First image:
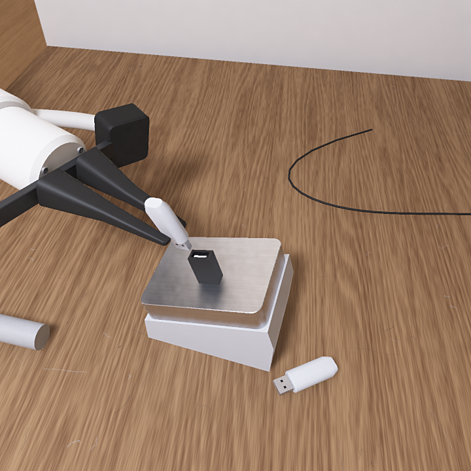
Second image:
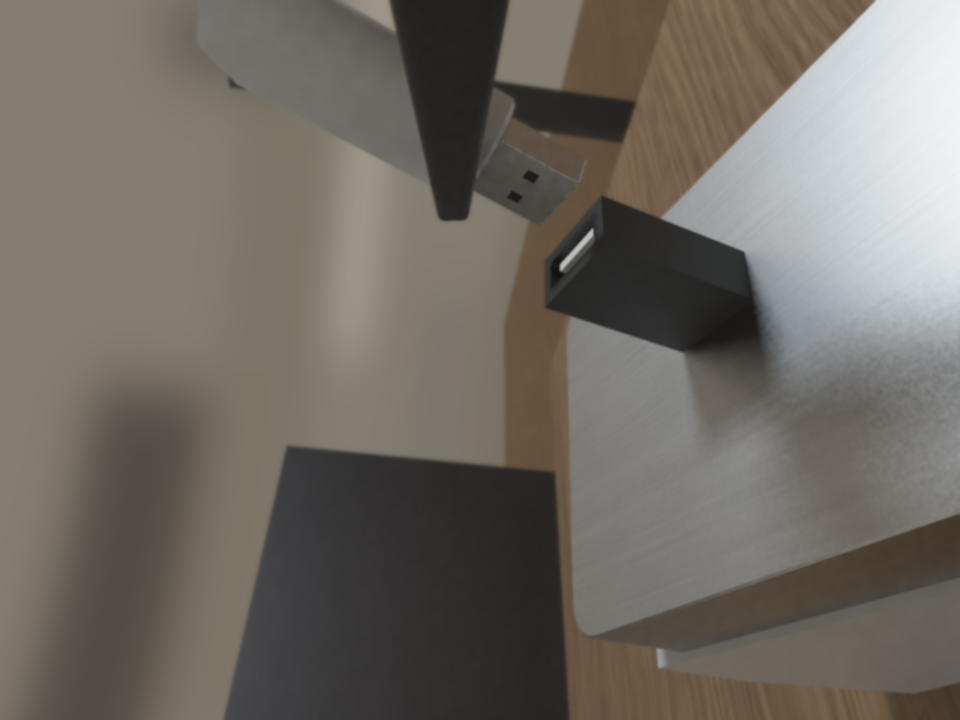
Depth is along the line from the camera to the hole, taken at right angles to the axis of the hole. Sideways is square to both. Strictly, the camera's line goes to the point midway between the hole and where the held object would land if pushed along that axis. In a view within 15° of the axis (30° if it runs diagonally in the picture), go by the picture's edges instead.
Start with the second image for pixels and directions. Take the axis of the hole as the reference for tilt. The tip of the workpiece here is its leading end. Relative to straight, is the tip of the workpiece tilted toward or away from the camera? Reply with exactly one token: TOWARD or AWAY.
TOWARD
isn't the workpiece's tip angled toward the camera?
yes
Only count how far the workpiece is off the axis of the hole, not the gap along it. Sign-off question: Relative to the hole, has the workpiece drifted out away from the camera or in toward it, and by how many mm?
In toward the camera, 7.0 mm
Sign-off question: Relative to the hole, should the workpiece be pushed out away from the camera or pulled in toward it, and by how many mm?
Out away from the camera, 7.0 mm
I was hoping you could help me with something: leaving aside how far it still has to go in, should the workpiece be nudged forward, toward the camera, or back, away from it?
back
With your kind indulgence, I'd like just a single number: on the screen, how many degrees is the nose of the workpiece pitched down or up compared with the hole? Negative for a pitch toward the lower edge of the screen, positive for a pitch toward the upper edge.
-8°
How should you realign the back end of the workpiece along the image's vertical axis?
Tilt it down
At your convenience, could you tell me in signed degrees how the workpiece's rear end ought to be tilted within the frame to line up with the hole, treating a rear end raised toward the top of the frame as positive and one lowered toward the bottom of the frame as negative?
-8°
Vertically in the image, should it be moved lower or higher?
Lower
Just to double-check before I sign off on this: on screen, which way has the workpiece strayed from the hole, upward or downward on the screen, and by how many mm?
Upward, 7.5 mm
